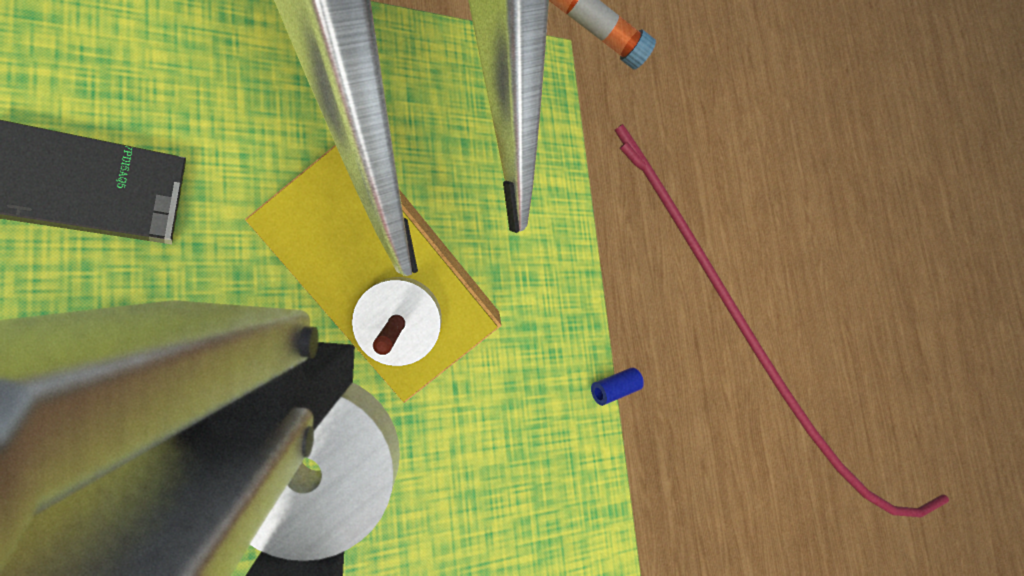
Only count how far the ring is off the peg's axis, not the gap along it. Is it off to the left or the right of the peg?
left
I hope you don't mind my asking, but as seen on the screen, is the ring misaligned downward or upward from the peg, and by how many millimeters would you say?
Downward, 4.3 mm
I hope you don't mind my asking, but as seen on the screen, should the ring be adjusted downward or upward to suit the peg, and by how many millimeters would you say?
Upward, 4.3 mm
